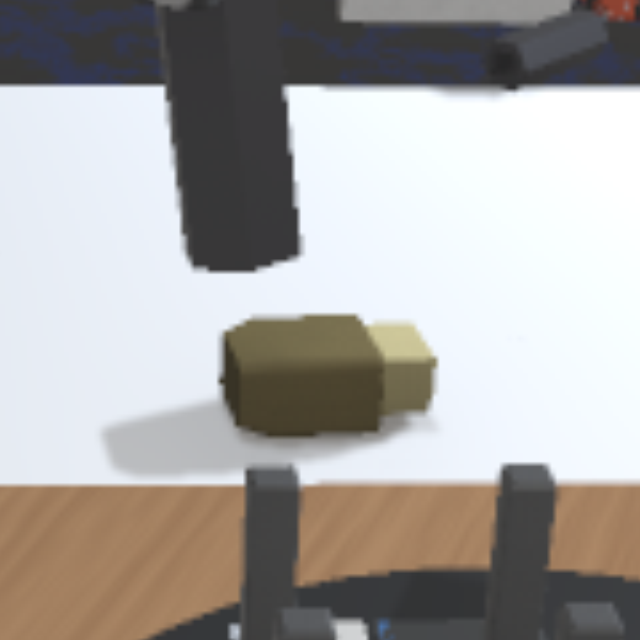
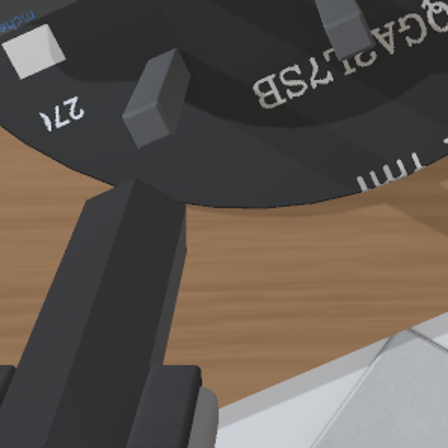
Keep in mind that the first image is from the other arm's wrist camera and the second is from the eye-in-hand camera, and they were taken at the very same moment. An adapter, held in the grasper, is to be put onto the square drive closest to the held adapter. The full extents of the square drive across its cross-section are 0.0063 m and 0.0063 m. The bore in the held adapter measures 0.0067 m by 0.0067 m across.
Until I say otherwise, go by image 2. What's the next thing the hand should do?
Swing the adapter's tail end 10.2° toward the viewer, pivoting on its leading end. Roll it 3.6° clockwise, as seen from its tail end. Move the adapter 3.0 mm to the left and 3.7 mm toward the viewer. Then guide it straight on.
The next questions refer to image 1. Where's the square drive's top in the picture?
(273, 474)
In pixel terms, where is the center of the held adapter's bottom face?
(243, 255)
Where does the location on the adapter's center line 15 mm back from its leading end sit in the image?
(229, 127)
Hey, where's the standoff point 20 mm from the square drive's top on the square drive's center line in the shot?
(280, 325)
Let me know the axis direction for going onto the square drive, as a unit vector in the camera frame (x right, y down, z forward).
[-0.08, 0.86, 0.51]
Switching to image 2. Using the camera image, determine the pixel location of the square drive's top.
(148, 126)
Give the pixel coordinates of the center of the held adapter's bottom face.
(137, 225)
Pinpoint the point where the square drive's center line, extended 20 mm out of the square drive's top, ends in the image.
(132, 170)
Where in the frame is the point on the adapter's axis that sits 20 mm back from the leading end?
(106, 325)
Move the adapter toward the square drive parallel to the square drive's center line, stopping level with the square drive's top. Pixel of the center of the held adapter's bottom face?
(159, 153)
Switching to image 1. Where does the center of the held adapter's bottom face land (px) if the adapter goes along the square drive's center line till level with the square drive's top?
(235, 473)
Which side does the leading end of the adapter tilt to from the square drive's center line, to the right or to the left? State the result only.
right
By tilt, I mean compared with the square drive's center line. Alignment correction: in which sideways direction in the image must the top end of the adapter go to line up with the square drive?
Right
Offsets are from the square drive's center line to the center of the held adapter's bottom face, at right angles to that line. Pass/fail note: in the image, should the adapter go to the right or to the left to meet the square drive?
To the right
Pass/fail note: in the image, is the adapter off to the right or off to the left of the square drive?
Off to the left
